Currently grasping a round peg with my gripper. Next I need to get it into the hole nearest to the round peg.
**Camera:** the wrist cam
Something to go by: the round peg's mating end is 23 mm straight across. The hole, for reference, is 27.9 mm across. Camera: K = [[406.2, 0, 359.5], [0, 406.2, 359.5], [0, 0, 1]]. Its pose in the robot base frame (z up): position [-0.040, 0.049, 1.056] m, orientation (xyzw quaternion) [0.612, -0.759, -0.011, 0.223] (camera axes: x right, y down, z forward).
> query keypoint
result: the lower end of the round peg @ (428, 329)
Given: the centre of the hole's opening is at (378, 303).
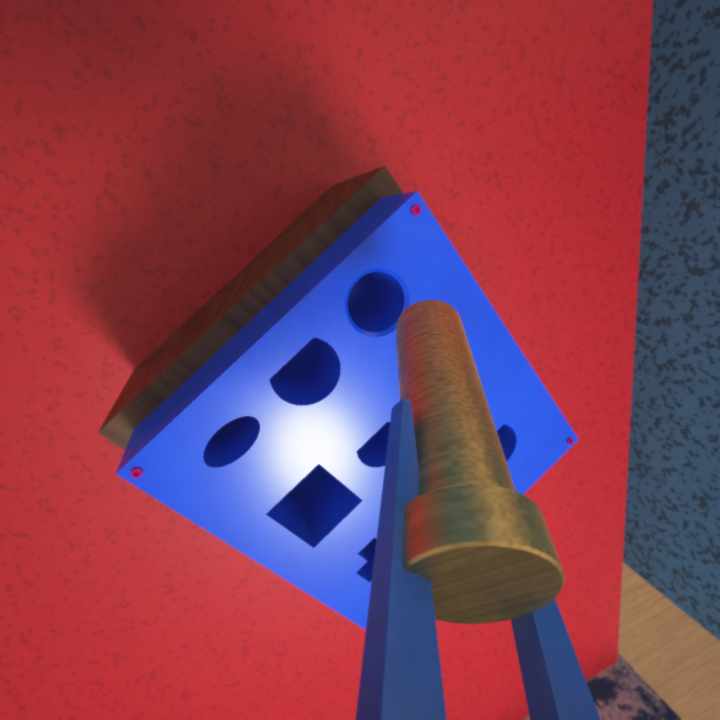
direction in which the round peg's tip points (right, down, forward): [0.04, -0.59, 0.81]
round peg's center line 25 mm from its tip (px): (436, 372)

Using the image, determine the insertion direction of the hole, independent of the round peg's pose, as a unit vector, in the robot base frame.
[0.00, 0.00, -1.00]
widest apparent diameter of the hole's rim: 62 px
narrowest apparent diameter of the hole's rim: 56 px

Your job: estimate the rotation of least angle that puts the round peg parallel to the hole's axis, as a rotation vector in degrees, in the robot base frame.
[23, 15, 0]

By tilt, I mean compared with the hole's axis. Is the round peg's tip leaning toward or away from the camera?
It's leaning away from the camera.

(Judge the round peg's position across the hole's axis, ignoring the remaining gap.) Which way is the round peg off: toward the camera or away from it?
Away from the camera, 1 mm.

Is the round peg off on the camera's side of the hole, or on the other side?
the other side
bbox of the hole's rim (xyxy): [348, 272, 406, 333]

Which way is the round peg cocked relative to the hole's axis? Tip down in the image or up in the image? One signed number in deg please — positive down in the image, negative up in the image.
-26

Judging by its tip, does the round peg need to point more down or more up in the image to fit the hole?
down
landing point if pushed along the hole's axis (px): (379, 306)

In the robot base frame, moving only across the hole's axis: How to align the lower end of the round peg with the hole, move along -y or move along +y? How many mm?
0 mm
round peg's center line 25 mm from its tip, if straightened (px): (468, 347)
